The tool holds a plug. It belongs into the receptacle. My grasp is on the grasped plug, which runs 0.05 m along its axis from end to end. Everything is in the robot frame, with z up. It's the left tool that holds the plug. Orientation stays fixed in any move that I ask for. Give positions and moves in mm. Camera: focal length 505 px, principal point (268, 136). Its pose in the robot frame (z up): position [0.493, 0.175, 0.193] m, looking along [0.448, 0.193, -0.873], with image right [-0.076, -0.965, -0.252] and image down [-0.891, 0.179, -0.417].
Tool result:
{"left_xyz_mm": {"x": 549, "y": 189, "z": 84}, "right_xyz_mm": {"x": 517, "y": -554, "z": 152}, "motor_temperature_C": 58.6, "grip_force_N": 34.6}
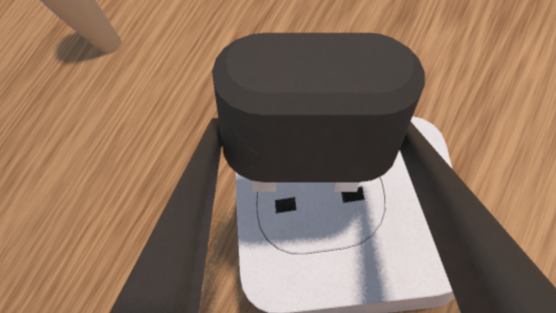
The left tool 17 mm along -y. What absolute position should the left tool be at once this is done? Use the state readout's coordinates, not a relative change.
{"x": 549, "y": 172, "z": 84}
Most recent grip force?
34.6 N
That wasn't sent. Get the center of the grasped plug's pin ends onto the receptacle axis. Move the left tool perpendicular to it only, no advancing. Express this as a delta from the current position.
{"x": 4, "y": 0, "z": 0}
